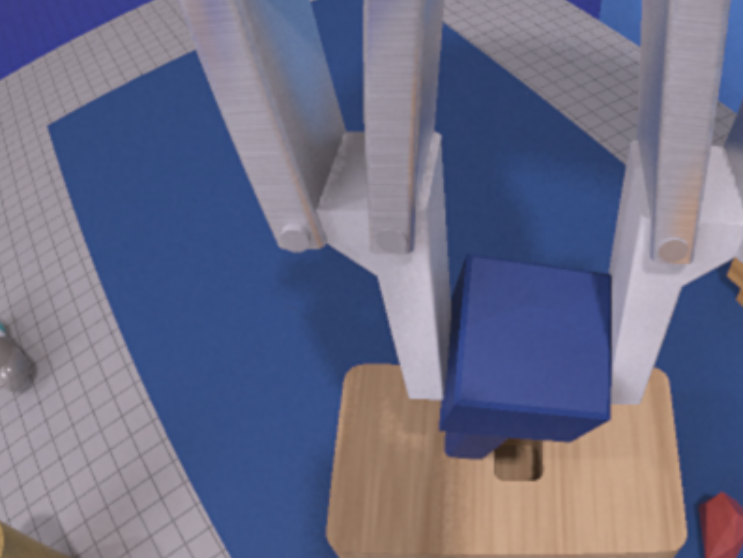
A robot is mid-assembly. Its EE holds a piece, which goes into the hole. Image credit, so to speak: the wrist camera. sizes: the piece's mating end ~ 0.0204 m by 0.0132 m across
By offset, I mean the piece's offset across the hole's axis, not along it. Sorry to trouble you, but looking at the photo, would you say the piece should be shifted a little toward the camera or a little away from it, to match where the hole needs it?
toward

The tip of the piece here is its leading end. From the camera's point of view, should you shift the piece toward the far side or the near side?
The near side

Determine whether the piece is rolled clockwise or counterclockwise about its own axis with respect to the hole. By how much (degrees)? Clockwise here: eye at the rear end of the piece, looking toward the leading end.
clockwise, 1°

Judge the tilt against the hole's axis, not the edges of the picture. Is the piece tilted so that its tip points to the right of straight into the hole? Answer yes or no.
no

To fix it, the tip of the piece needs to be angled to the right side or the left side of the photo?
It needs to be angled to the right side.

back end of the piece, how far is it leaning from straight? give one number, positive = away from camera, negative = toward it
-18°

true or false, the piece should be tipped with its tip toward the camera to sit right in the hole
true
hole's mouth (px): (518,448)
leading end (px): (467,425)
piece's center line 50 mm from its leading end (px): (495,389)
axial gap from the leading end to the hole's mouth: 4.1 mm
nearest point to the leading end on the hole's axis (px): (518,442)
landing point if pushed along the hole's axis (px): (467,431)
